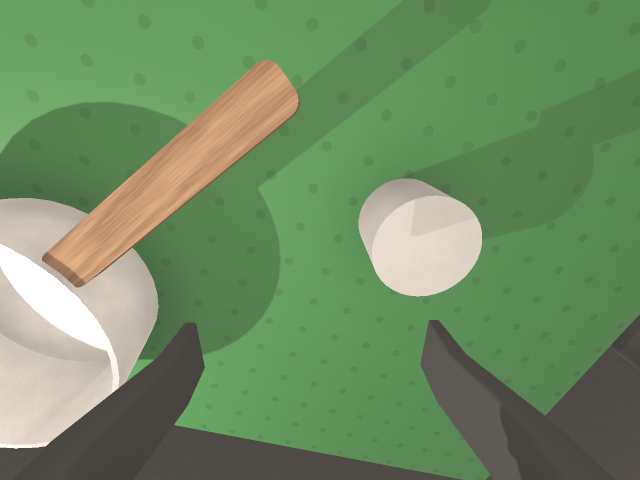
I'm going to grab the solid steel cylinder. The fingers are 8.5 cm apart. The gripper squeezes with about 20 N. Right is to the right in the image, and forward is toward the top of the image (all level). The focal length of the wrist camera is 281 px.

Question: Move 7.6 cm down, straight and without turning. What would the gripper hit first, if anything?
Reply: The solid steel cylinder

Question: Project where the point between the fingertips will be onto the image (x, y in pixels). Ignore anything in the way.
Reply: (313, 257)

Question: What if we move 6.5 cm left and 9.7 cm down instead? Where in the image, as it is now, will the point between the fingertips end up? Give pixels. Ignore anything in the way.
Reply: (220, 244)

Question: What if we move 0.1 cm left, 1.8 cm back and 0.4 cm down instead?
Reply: (311, 372)

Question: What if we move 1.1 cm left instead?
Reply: (285, 345)

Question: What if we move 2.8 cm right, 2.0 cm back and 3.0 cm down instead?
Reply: (368, 332)

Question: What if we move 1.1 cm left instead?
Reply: (284, 345)

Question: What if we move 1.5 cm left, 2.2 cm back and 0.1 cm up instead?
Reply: (277, 389)

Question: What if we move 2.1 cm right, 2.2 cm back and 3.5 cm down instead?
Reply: (353, 327)

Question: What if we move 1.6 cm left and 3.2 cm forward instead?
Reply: (264, 272)
